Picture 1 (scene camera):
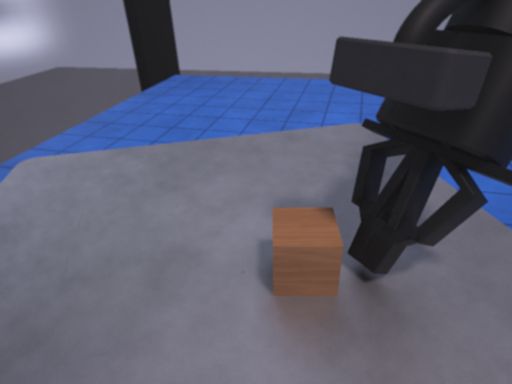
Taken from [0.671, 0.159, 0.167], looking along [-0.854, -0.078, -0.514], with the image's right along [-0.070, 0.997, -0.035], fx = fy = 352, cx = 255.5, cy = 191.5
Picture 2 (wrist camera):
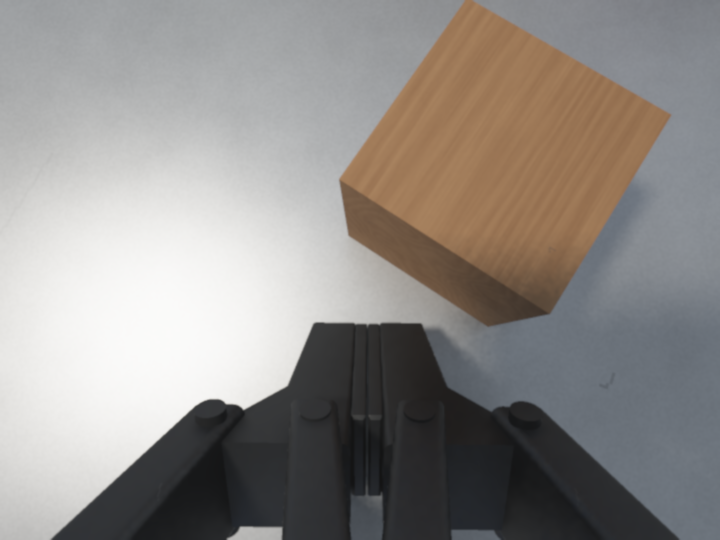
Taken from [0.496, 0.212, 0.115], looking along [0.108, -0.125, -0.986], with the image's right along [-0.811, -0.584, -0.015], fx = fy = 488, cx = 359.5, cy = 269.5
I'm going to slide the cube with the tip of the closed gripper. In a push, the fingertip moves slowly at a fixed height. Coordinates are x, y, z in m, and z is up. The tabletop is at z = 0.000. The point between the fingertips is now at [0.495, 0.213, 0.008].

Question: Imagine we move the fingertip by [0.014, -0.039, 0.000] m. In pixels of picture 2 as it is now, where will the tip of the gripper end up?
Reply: [418, 176]

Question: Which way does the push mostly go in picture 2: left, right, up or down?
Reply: up

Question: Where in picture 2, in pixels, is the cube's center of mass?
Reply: [479, 186]

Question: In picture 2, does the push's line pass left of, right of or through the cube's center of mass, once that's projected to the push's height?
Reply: Left of it

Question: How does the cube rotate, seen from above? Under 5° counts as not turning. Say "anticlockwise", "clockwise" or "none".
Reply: clockwise

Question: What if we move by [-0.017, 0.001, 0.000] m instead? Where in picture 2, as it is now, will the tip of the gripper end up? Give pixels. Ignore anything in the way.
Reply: [427, 408]

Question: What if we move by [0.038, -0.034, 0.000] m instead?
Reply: [320, 137]
